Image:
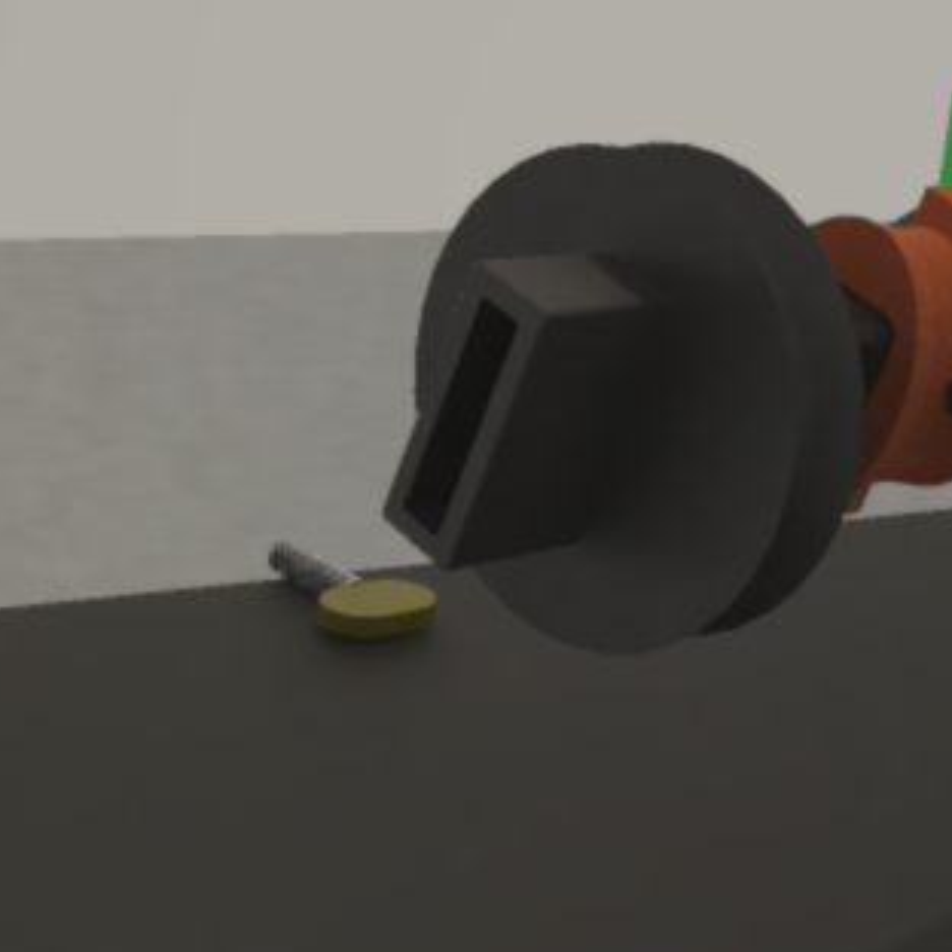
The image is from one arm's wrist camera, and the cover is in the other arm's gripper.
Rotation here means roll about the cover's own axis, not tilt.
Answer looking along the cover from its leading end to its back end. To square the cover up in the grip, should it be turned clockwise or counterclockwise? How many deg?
counterclockwise, 17°
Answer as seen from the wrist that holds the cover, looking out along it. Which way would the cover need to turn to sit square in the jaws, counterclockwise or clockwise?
clockwise
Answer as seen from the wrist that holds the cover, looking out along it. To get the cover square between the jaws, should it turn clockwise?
yes
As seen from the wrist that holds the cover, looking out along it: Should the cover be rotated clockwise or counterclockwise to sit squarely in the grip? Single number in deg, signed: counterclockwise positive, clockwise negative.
-17
